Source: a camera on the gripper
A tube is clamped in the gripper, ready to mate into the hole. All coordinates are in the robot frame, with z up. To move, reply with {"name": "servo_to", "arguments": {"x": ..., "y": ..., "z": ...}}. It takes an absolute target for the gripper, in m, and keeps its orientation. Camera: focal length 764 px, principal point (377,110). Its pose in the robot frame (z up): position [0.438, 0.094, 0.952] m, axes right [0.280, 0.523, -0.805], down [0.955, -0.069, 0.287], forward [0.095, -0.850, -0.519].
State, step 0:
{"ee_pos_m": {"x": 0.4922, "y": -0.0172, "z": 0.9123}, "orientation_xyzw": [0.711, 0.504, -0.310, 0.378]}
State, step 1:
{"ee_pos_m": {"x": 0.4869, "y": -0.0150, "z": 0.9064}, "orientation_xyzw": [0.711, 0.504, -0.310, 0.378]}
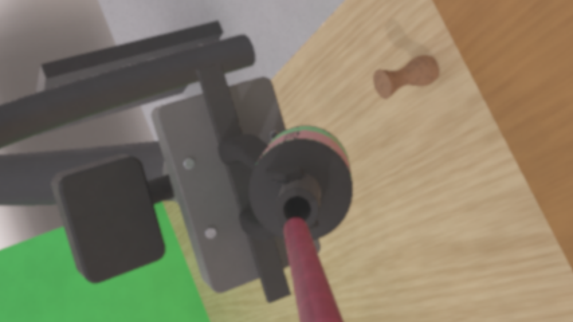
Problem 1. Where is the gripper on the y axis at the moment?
-0.0150 m
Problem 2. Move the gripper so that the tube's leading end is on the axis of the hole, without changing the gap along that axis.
{"name": "servo_to", "arguments": {"x": 0.4830, "y": -0.0145, "z": 0.9055}}
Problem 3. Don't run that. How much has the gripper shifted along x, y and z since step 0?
{"x": -0.0053, "y": 0.0022, "z": -0.0059}
